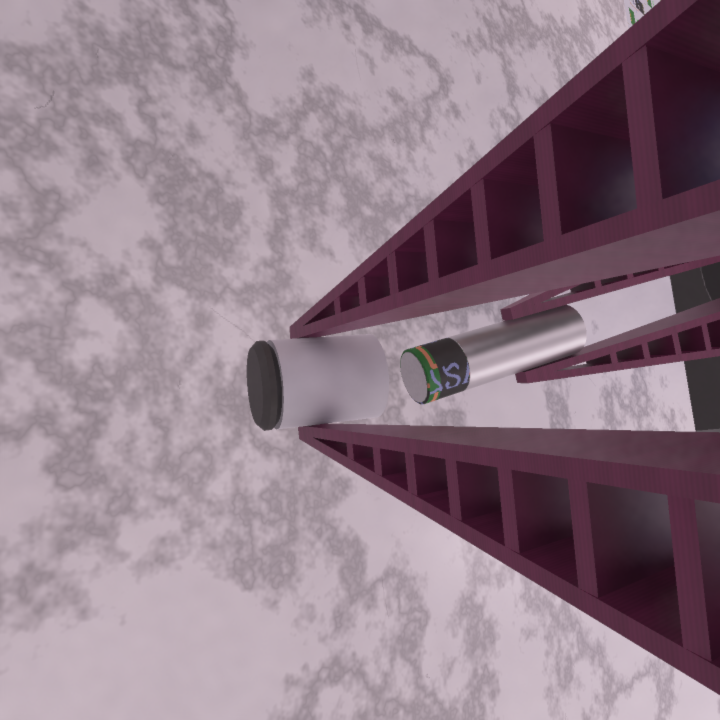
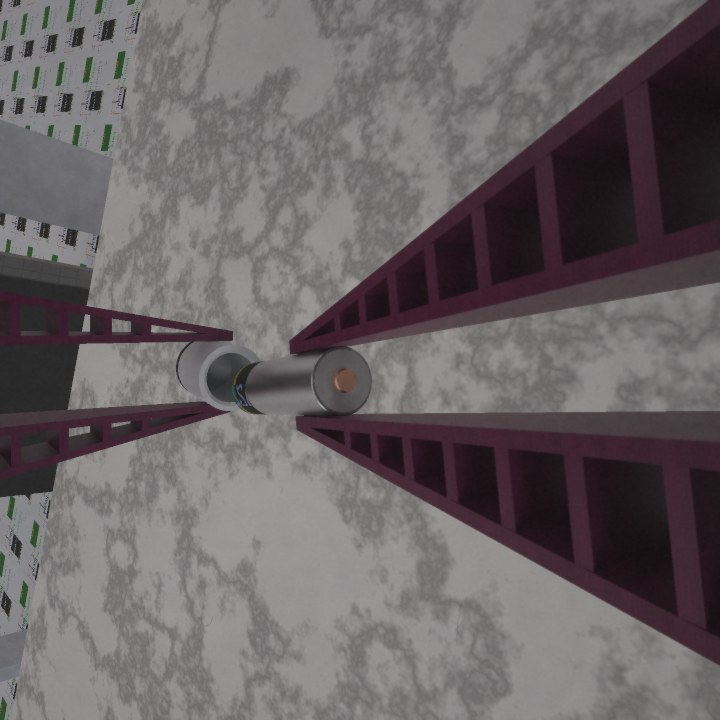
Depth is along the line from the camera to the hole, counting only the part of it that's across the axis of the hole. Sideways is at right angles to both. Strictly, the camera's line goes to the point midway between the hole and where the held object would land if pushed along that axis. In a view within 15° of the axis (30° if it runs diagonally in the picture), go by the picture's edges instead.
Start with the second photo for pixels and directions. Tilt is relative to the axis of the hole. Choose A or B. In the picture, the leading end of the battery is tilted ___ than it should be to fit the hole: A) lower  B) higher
A
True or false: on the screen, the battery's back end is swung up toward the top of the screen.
True
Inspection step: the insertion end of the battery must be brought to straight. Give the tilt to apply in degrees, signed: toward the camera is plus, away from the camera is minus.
5°
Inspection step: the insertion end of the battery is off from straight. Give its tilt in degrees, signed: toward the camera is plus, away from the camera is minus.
-5°
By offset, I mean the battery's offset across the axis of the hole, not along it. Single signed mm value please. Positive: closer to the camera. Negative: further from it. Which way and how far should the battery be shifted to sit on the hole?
3
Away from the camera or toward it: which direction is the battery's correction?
Toward the camera.
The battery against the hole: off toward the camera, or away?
away
